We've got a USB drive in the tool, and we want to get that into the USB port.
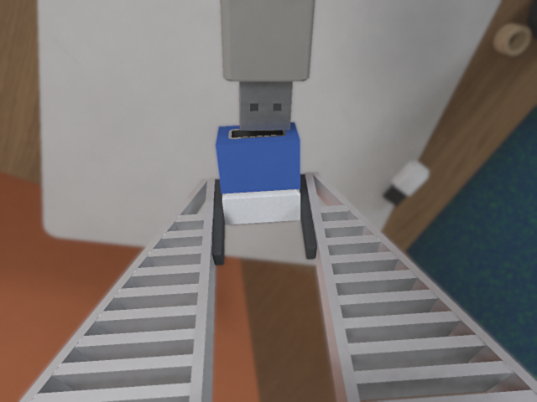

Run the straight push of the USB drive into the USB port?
Not yet. Swing the USB drive's tail end 4 degrees to the left, pivoting on its tip. Twist it 2 degrees clockwise, as seen from its tail end. Move the USB drive 2 mm to the left. Then guide it straight in.
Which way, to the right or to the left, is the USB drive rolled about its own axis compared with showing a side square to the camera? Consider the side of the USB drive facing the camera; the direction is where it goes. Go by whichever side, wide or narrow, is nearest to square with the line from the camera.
Right
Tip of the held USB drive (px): (264, 127)
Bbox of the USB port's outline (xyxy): [231, 127, 283, 138]
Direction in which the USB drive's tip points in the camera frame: [-0.02, 0.85, 0.52]
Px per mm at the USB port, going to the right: 4.1
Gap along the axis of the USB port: 1 mm
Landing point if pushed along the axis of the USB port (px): (264, 132)
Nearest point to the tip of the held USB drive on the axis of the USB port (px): (257, 127)
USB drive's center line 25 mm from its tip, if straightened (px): (258, 12)
